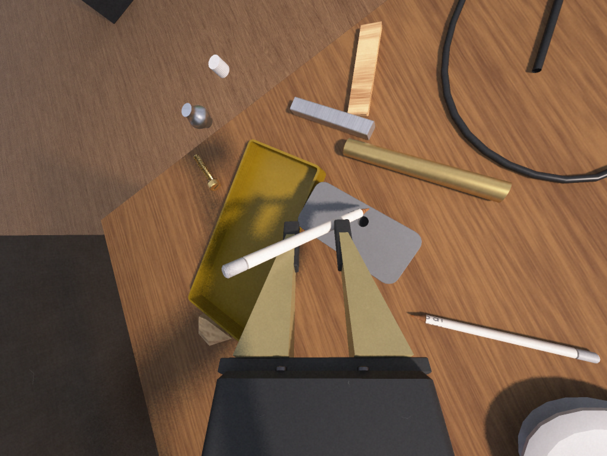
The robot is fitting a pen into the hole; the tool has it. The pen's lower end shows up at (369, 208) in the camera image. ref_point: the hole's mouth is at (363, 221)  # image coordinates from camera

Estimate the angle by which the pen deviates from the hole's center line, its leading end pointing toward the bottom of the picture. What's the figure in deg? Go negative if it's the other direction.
-19
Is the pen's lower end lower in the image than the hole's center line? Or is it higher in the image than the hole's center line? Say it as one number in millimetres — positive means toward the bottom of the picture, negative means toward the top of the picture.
-10.0
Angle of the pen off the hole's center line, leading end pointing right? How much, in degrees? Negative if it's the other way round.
+29
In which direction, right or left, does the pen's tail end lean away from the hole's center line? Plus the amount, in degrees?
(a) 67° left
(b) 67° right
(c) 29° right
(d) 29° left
d
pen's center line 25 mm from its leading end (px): (349, 217)
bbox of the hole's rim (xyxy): [357, 216, 368, 226]
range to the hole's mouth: 20.9 cm
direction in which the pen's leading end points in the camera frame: [0.76, -0.31, 0.57]
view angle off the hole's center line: 8°
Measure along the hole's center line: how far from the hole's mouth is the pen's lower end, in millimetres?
Can't tell exactly from nearly end-on: about 0 to 15 mm. A look from the side would settle it.
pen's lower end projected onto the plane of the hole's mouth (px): (370, 209)
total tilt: 36°
